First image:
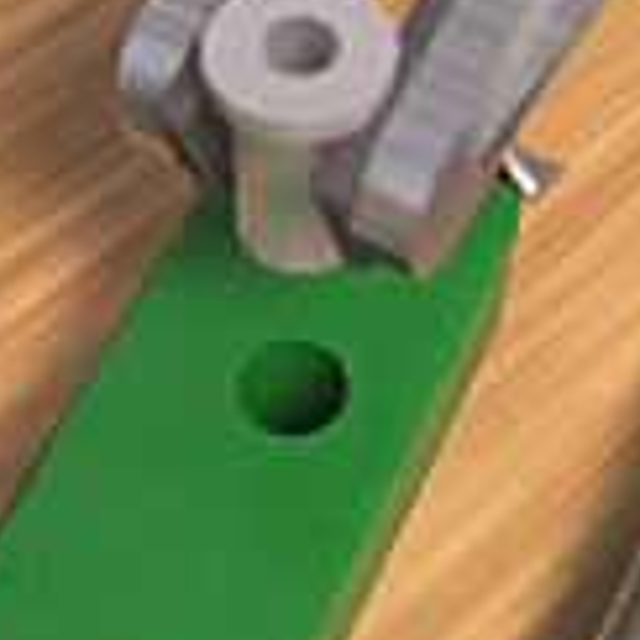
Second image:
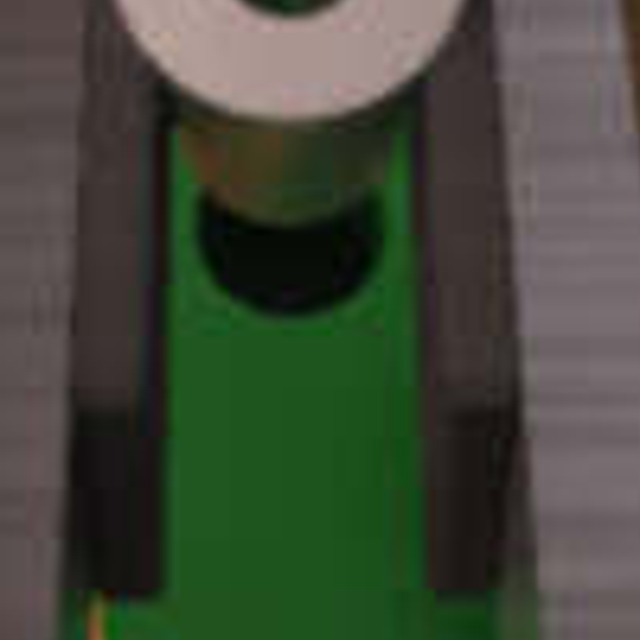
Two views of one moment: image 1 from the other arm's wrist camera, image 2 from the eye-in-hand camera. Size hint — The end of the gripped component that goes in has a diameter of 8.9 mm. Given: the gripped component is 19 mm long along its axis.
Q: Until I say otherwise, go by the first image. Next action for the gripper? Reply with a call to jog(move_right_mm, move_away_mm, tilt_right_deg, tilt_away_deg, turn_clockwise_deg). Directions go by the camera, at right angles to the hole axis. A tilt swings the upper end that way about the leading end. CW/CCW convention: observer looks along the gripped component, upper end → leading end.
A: jog(-0.6, -1.2, 1, 0, 0)
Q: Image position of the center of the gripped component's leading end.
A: (301, 220)
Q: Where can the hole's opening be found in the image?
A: (293, 387)
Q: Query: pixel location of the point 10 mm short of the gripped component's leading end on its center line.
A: (300, 133)
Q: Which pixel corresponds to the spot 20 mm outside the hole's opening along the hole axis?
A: (292, 249)
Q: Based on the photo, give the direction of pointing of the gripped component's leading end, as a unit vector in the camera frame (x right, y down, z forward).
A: [0.00, 0.53, 0.85]
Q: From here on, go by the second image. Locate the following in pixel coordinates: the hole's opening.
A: (291, 223)
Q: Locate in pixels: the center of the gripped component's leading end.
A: (289, 115)
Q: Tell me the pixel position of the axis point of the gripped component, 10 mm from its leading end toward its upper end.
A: (289, 33)
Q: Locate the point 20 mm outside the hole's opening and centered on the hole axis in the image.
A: (288, 98)
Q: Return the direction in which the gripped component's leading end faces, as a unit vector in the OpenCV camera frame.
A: [0.00, 0.41, 0.91]
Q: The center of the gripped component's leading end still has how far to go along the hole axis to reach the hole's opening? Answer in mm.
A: 22.0 mm
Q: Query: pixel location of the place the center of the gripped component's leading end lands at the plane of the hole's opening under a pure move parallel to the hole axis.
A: (292, 250)
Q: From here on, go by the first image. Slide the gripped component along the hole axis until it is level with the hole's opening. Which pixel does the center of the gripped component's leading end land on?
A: (300, 374)
